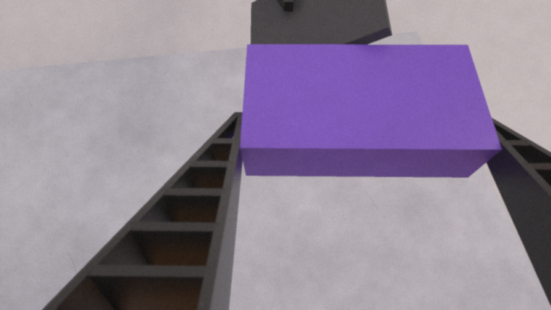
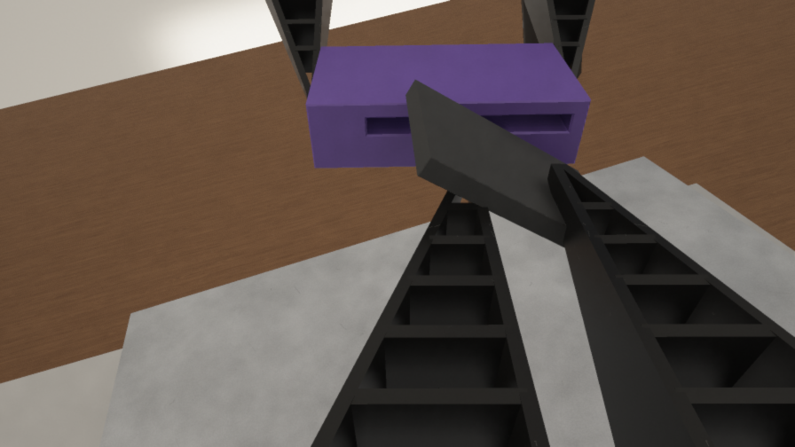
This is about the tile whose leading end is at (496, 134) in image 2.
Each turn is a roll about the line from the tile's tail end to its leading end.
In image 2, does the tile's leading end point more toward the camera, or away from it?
away
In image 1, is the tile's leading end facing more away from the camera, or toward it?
toward
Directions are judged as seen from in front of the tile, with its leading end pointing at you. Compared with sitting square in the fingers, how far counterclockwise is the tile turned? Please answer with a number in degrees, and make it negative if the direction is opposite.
+30.6
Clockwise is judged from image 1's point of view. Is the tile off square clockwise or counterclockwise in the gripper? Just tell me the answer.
counterclockwise
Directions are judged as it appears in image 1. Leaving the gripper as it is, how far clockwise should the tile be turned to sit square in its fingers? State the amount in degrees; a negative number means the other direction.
+30.6
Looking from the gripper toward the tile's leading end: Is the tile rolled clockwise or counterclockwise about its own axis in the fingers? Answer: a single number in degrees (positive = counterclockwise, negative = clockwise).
-30.6
